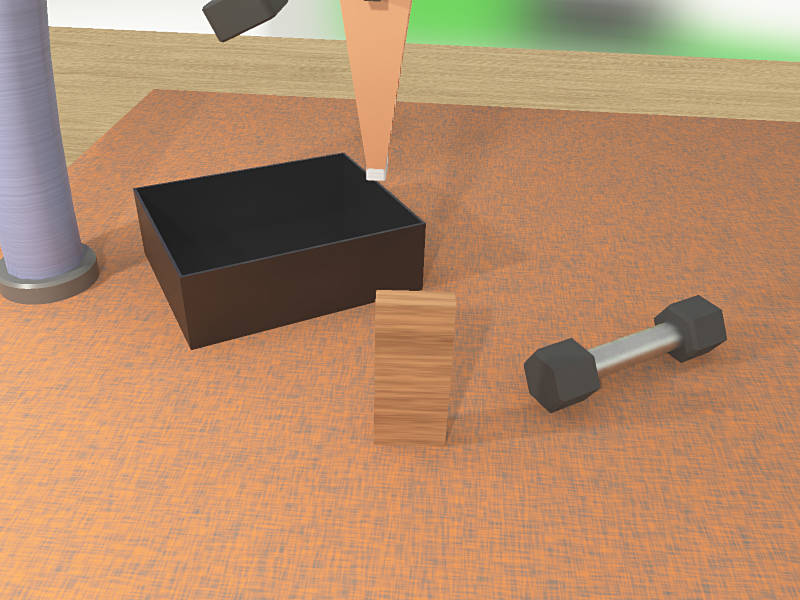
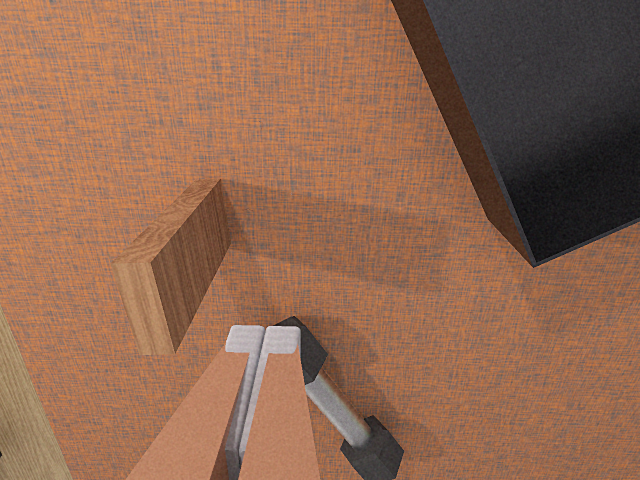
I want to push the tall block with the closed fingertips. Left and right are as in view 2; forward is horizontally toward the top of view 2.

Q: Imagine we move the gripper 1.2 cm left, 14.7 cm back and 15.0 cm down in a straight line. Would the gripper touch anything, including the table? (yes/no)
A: yes
